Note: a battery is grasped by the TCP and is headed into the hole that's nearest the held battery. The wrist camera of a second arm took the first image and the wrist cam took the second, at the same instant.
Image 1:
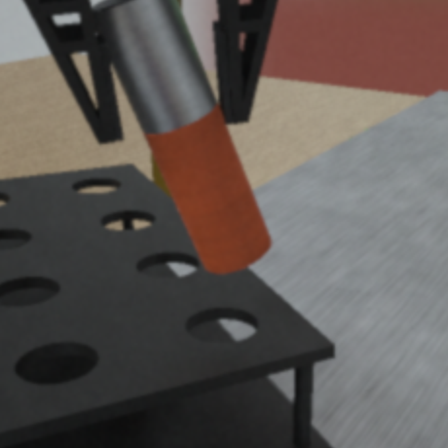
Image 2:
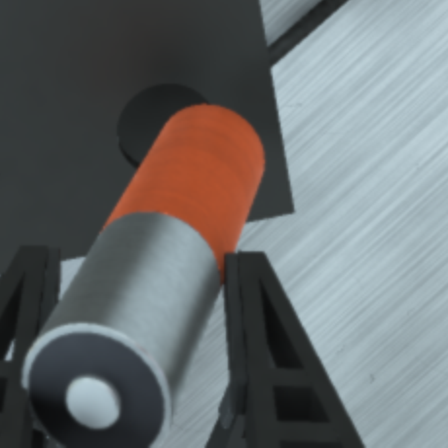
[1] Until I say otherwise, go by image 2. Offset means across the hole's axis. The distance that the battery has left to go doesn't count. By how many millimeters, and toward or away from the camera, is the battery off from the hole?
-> 2.0 mm toward the camera.

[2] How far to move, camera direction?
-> 2.0 mm away from the camera.

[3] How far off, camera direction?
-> 2.0 mm too close to the camera.

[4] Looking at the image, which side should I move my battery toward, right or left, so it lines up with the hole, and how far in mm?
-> Left, 6.3 mm

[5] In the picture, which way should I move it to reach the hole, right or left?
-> left

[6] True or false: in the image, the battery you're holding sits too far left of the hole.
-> False

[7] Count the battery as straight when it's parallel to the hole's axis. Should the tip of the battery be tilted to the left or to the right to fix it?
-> The tip should be tilted to the left.

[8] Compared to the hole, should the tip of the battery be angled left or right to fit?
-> Left.
